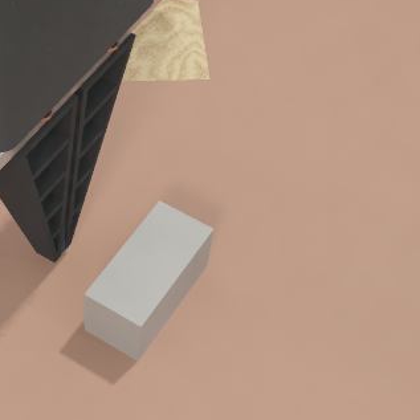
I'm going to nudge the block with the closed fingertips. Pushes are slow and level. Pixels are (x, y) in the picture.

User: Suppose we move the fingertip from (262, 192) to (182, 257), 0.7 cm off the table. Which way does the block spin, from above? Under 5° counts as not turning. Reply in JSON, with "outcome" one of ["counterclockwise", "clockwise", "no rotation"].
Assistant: {"outcome": "no rotation"}
